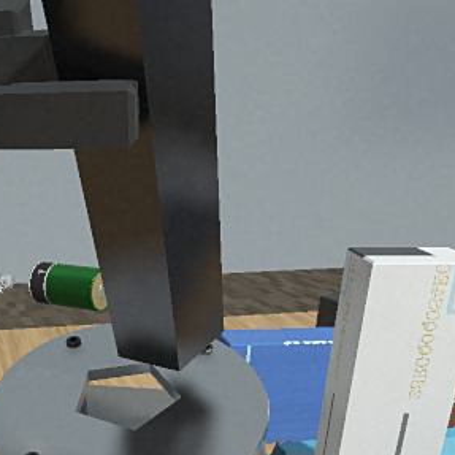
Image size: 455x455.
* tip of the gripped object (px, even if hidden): x=167, y=335
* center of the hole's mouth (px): x=125, y=393
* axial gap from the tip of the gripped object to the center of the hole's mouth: 13.8 mm
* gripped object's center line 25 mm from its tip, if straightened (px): x=168, y=265
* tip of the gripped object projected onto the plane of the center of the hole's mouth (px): x=167, y=368
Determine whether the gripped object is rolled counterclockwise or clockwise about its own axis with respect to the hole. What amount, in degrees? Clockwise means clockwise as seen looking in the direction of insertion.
0.4 degrees counterclockwise
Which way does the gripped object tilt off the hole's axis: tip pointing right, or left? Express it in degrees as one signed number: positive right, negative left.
6.0
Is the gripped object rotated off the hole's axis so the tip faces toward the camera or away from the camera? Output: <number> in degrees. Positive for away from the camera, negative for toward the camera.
8.5
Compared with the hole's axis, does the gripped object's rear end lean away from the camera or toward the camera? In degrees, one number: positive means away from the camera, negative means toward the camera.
-8.5
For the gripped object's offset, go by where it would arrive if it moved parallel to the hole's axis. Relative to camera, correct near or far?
Near
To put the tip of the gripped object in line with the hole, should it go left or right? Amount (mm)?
14.1 mm left
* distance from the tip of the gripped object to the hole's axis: 18.7 mm
